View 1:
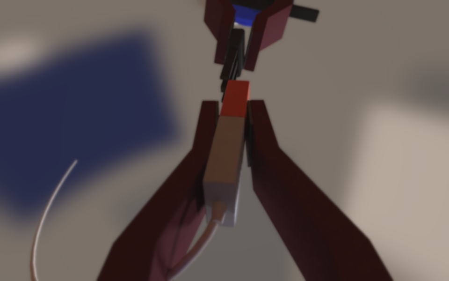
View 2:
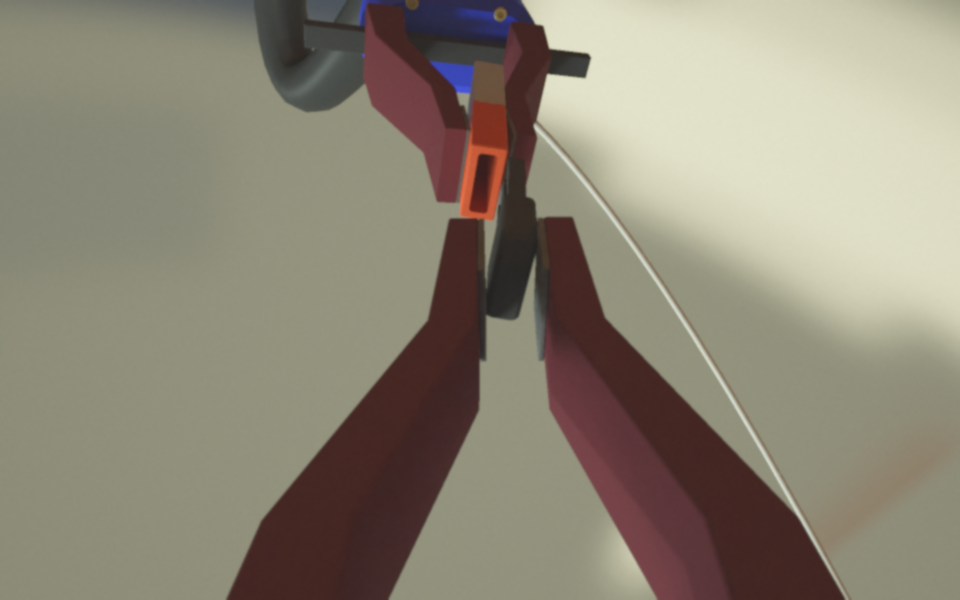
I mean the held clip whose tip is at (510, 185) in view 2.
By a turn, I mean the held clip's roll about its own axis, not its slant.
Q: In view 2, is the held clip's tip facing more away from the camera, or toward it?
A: Away
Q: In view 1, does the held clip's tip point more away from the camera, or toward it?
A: Toward
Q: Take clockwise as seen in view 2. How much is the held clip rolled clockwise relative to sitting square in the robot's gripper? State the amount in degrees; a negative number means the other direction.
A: 11
